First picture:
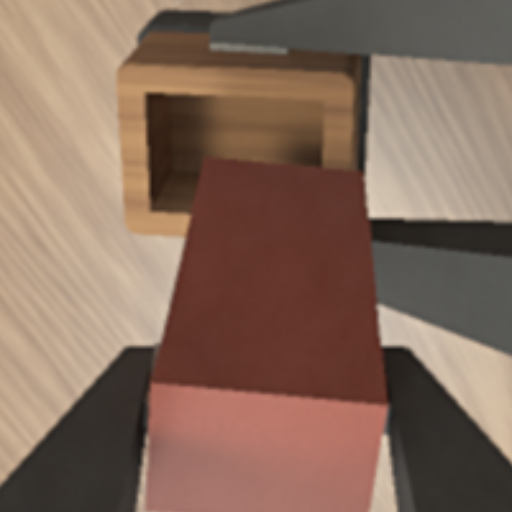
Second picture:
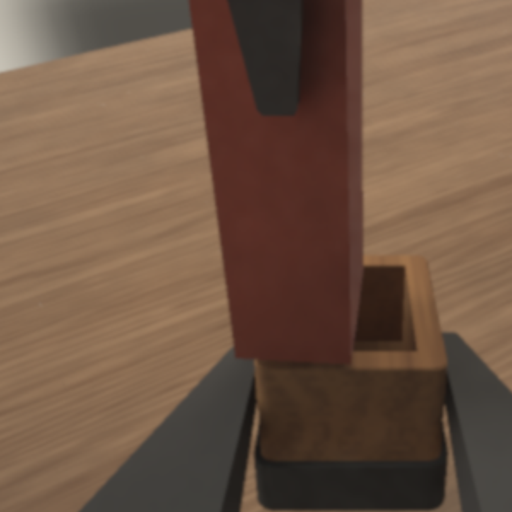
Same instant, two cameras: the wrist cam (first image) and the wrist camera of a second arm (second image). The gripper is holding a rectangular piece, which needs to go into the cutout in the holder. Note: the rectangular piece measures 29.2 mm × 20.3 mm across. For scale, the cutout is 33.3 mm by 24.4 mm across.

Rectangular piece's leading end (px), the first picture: (279, 214)
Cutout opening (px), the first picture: (233, 158)
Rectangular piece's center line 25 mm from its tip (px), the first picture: (274, 279)
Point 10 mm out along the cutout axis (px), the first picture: (224, 179)
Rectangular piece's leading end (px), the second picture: (304, 309)
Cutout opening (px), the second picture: (350, 304)
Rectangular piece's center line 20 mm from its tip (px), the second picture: (299, 218)
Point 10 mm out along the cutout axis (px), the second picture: (350, 260)
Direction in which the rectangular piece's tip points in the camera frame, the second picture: [0.01, 0.84, 0.55]
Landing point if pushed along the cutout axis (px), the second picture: (305, 329)
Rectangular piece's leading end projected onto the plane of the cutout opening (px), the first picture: (282, 204)
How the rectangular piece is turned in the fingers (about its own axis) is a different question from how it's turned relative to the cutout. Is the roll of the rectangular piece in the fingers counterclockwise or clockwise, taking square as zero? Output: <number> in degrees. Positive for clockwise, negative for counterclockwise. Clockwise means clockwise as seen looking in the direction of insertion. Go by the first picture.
5
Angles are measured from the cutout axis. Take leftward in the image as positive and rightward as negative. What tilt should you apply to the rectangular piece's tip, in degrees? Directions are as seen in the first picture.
-6°
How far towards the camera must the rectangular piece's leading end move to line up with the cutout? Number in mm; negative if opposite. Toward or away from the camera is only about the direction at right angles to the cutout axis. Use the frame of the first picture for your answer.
5
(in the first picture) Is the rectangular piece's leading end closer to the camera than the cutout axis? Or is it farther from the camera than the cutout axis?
Farther
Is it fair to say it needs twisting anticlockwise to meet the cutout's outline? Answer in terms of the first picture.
Yes
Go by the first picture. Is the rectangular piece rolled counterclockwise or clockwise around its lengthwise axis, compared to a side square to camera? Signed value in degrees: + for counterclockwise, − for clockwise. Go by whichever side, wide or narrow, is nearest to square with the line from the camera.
-2
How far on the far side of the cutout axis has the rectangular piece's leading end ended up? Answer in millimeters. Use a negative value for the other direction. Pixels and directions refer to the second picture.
-9
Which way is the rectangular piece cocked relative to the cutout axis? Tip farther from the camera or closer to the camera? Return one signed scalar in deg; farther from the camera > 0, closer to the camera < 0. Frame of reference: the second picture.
6
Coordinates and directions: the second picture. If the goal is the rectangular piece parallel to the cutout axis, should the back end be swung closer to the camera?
No
